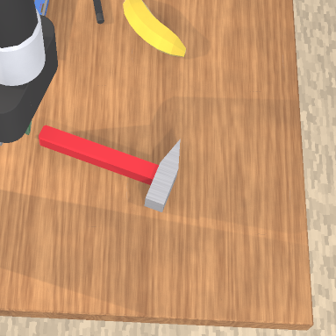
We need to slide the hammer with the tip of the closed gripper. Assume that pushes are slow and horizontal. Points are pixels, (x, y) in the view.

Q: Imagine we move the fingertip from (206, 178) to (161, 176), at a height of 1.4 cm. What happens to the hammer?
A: It slides along with almost no turn.

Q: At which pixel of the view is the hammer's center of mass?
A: (157, 177)

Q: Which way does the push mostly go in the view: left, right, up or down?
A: left
